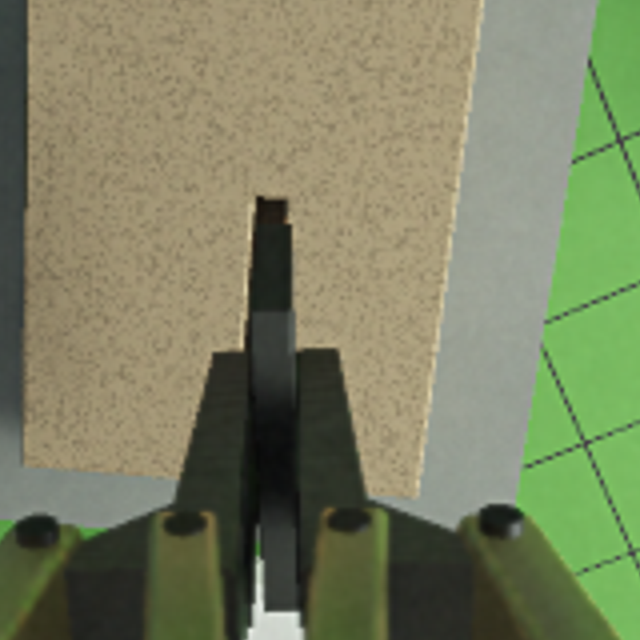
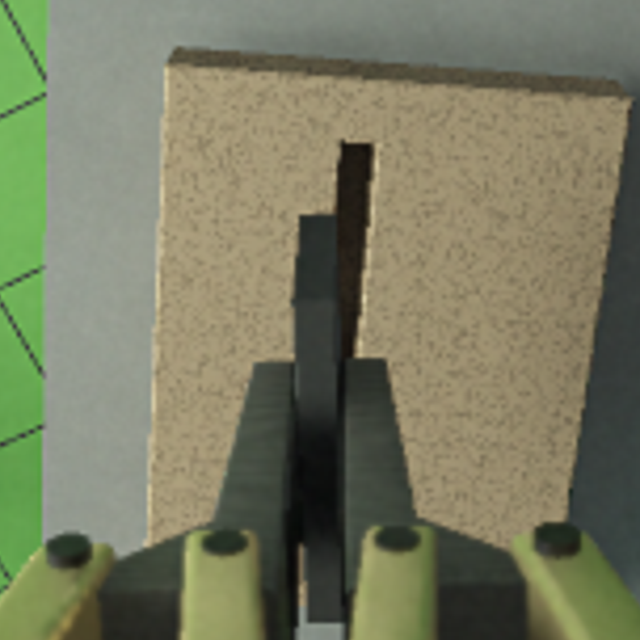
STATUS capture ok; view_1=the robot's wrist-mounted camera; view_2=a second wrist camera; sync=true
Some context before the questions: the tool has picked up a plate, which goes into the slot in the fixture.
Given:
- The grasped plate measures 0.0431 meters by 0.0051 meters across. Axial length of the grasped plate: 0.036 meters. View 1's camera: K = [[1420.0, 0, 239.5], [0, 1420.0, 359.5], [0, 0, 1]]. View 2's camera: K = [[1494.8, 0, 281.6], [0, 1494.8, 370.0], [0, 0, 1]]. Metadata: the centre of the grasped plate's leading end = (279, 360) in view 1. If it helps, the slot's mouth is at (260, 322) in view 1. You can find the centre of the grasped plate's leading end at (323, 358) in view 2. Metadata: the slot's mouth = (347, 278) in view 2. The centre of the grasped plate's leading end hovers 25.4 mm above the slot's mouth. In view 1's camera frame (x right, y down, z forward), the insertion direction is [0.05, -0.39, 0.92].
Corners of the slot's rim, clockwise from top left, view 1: (254, 197), (287, 199), (267, 438), (236, 436)
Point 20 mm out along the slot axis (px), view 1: (256, 368)
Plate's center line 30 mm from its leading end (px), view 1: (277, 447)
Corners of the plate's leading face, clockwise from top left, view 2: (299, 213), (336, 212), (345, 492), (311, 493)
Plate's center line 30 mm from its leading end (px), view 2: (320, 447)
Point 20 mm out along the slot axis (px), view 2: (349, 321)
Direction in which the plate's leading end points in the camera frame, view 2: [0.04, -0.38, 0.92]
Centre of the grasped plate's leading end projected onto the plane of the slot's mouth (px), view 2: (324, 300)
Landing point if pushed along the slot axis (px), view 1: (282, 301)
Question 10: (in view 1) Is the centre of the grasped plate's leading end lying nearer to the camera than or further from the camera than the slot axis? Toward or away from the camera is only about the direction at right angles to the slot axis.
Nearer
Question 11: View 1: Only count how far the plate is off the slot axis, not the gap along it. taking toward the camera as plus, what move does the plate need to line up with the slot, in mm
-4 mm
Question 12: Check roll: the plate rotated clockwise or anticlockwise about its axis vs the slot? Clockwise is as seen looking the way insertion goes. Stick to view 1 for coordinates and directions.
Anticlockwise
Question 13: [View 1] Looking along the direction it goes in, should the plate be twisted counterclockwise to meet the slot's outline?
No.
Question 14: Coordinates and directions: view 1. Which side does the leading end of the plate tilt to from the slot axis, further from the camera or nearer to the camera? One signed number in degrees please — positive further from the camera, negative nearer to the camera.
1
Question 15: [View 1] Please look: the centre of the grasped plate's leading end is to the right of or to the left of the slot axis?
Right
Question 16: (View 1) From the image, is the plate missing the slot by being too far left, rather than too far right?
No
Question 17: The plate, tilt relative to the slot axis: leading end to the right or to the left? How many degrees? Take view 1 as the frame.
0 deg
